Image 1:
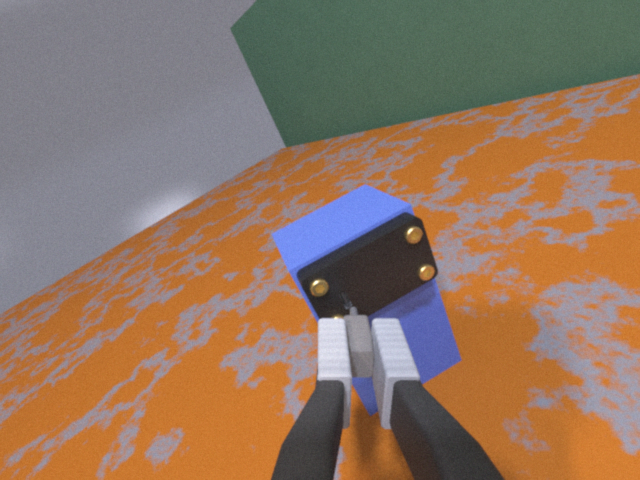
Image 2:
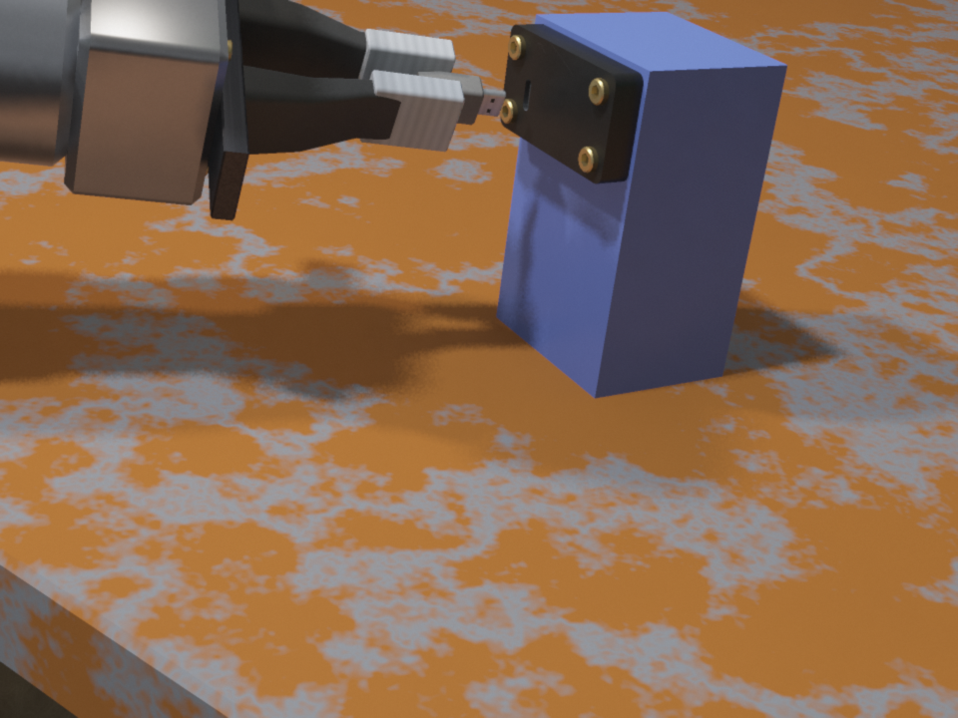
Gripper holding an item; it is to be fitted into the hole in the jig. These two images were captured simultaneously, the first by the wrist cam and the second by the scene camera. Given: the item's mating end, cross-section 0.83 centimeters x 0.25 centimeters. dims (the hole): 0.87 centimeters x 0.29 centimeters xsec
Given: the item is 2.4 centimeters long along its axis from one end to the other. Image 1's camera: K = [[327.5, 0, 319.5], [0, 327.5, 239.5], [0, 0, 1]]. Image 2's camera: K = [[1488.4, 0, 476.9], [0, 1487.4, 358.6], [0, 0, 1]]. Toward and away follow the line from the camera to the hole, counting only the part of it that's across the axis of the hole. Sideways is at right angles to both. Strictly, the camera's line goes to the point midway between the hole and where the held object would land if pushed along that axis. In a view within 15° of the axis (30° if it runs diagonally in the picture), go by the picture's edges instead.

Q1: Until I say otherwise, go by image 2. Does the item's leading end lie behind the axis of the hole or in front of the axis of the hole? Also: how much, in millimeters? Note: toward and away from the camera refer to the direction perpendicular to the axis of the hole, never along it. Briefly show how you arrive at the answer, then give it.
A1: Image 2: leading end at [501, 104], hole at [527, 95]
Image 1: leading end at [353, 316], hole at [345, 300]
Let g be the gap along the axis, d the offset away from image 2's camera, and s the offset downward in image 2
s ≈ 2.1 mm
In image 2 it looks 7.0 mm out along the axis: 0.85 g + 0.53 d = 7.0
In image 1 it looks -1.2 mm across the axis (right is positive): -0.98 d + 0.2 s = -1.2
Solving: g = 7.2 mm, d = 1.7 mm
Answer: Behind, 1.7 mm

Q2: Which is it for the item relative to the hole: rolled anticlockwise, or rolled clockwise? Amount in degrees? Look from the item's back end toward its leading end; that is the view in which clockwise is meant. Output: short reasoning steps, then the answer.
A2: Across its leading end, its midline runs from [497, 115] to [506, 92]
Matched to the hole, that would run from [498, 118] to [504, 89]
So it's rolled about 24° clockwise
Answer: Clockwise, 24°

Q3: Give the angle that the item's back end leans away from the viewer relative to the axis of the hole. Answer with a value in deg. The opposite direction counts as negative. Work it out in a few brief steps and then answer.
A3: If it were straight, the item would be seen about 59° from end-on
It's seen about 72° from end-on
Its back end leans 72 - 59 = 13° away from the viewer, so its leading end points toward the viewer
Answer: 13

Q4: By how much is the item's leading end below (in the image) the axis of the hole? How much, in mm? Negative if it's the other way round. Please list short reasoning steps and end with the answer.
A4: Leading end at [501, 104], hole at [527, 95]
Gap along the axis ≈ 7.2 mm
Pushed straight in, it lands at [524, 102]
Its miss has a component of 7.8 px toward the bottom of the picture
Scale that way ≈ 3.73 px/mm
Offset = 7.8 / 3.73 = 2.1 mm
Answer: 2.1

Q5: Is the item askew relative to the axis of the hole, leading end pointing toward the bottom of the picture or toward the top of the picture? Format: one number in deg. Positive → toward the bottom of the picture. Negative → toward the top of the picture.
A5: 10

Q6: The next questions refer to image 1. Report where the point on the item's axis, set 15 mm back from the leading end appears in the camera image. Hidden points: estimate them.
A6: [357, 343]

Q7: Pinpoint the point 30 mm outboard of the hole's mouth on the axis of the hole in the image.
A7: [380, 350]

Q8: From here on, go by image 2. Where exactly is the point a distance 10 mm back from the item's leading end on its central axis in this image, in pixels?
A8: [466, 99]

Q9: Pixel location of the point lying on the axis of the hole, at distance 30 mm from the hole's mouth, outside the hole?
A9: [429, 99]

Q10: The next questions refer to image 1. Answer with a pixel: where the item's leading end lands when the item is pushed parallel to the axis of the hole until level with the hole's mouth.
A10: [346, 306]

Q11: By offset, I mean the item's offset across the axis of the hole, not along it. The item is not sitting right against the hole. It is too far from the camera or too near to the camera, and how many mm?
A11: Too far from the camera, by 2.4 mm.

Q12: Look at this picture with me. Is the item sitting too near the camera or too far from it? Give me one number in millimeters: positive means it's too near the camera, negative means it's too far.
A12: -2.4 mm
